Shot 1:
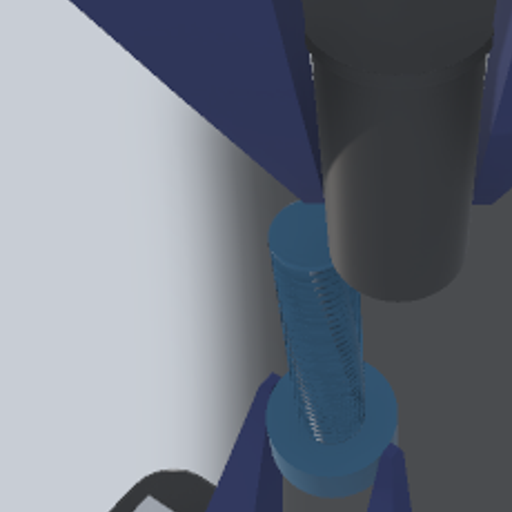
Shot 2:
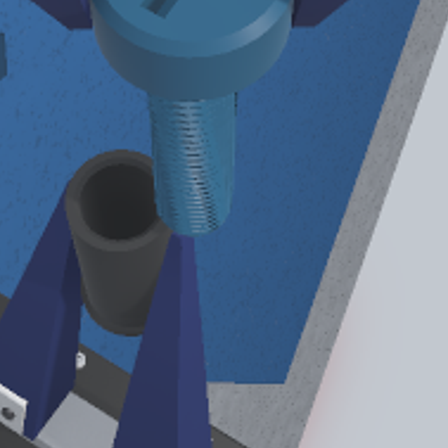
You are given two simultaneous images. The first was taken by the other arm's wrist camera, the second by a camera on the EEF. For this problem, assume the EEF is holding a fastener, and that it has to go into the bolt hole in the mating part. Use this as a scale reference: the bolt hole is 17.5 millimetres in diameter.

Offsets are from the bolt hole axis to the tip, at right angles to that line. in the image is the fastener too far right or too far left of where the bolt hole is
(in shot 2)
too far right

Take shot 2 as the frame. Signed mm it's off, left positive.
-15.5 mm

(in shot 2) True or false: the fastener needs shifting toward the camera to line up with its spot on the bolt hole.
False

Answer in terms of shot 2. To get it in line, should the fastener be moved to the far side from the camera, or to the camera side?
To the far side from the camera, 4.6 mm.

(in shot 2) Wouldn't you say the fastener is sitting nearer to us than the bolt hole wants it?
Yes
